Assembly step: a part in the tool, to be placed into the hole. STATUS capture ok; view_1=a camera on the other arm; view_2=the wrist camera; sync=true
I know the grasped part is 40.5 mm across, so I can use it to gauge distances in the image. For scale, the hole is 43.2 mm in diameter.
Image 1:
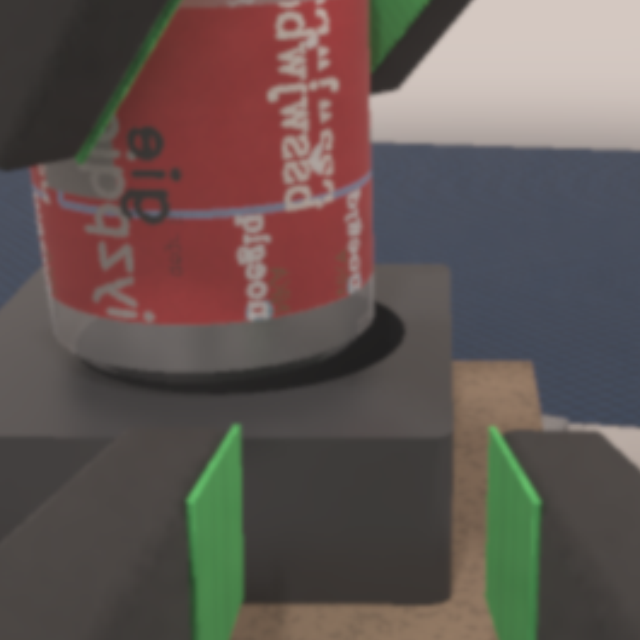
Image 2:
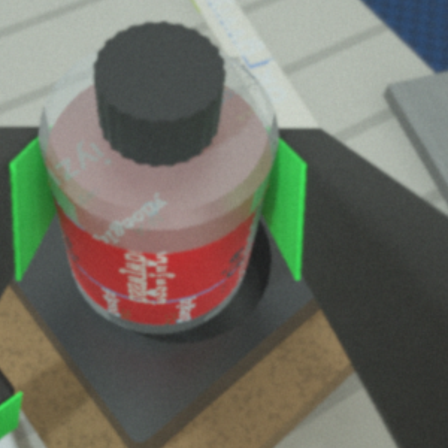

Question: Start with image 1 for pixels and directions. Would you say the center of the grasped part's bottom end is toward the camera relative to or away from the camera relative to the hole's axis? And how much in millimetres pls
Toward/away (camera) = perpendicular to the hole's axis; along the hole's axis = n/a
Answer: 3.7 mm toward
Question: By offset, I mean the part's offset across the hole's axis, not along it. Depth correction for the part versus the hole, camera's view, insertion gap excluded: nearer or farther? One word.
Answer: farther
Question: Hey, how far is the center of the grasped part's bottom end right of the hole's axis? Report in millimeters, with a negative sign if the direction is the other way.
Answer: -3.3
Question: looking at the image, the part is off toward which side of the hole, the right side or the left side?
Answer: the left side
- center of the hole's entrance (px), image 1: [242, 332]
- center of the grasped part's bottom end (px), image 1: [216, 329]
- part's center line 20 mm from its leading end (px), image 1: [204, 172]
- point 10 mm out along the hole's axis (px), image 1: [237, 258]
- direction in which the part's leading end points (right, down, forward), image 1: [0.01, 0.89, 0.45]
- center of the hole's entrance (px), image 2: [179, 253]
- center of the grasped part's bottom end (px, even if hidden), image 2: [158, 251]
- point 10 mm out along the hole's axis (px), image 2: [181, 233]
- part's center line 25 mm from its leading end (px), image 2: [159, 196]
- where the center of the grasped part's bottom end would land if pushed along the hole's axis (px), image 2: [158, 255]
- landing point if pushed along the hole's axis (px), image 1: [217, 343]
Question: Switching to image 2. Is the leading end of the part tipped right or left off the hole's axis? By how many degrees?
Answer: 0°
